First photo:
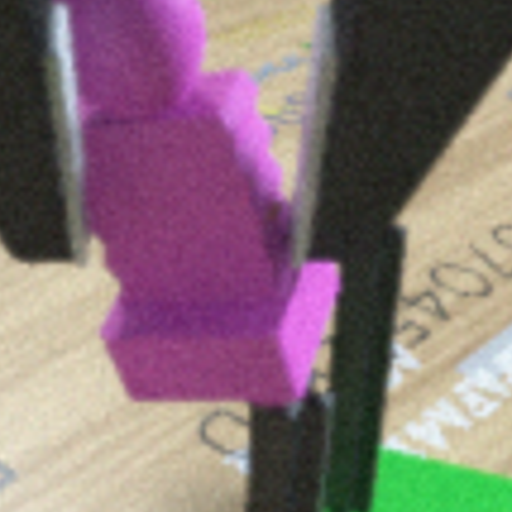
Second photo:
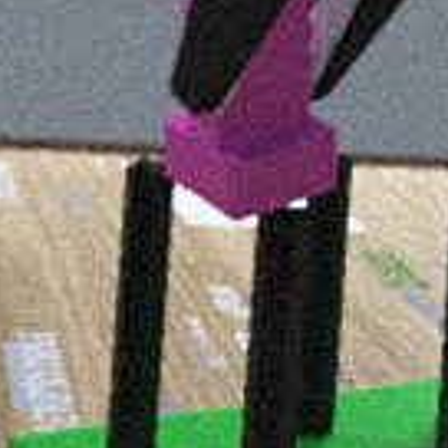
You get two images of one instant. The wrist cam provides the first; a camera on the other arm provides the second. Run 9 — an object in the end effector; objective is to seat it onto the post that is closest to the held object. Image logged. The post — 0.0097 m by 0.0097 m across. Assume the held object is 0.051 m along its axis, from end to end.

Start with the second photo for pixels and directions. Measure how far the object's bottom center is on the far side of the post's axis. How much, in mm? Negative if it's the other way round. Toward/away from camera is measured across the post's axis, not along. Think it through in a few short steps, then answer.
The second photo: bottom at (249, 181), post at (285, 206)
The first photo: bottom at (235, 338), post at (293, 384)
Let g be the gap along the axis, d the offset away from the second photo's camera, and s the offset to the right in the second photo
s ≈ -6.3 mm
In the second photo it looks 3.6 mm out along the axis: 0.98 g + 0.19 d = 3.6
In the first photo it looks -7.2 mm across the axis (right is positive): 0.77 d + 0.64 s = -7.2
Solving: g = 4.5 mm, d = -4.1 mm
Answer: -4.1

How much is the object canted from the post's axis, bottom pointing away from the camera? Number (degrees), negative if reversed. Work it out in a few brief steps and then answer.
If it were straight, the object would be seen about 80° from end-on
It's seen about 63° from end-on
Its top leans 80 - 63 = 17° closer to the camera, so its bottom points farther from the camera
Answer: 17

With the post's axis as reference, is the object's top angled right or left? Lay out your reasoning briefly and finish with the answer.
Bottom at (249, 181)
10 mm back along its center line: (249, 126)
If it were straight, that would be at (254, 121)
The difference has a component of 4.2 px left
At about 5.98 px/mm, that's 4.2 / 5.98 = 0.7 mm
Its top leans asin(0.7 / 10) = 4° that way, so its bottom points right
Answer: left

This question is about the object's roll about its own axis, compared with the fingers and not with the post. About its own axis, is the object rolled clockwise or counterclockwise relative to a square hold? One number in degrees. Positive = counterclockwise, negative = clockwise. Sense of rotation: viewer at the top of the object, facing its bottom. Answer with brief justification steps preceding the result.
Across its bottom, its midline runs from (196, 198) to (300, 164)
Square in the fingers, that would run from (210, 205) to (286, 158)
So it's rolled about 18° clockwise
Answer: -18
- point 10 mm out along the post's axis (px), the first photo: (297, 314)
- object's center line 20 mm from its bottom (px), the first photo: (186, 205)
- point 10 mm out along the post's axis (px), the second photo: (289, 147)
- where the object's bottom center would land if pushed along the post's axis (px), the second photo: (248, 207)
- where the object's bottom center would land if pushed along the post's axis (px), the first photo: (234, 369)
